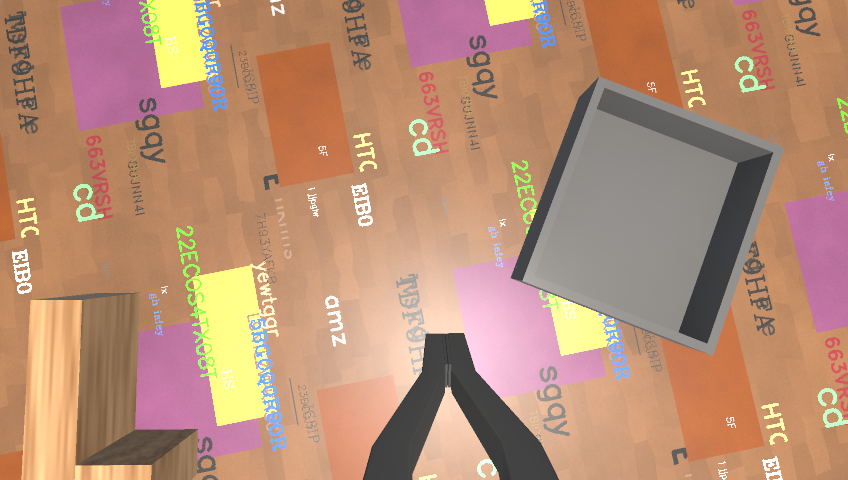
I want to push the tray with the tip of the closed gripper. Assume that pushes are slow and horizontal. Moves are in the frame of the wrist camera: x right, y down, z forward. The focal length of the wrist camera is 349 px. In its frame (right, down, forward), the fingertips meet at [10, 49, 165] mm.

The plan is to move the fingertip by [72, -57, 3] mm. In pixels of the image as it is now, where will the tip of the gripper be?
[594, 224]

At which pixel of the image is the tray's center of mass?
[635, 217]

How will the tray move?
It slides, and turns clockwise by about 15° (seen from above).

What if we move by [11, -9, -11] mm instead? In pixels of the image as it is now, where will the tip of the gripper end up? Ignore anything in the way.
[472, 330]

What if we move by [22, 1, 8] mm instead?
[488, 340]
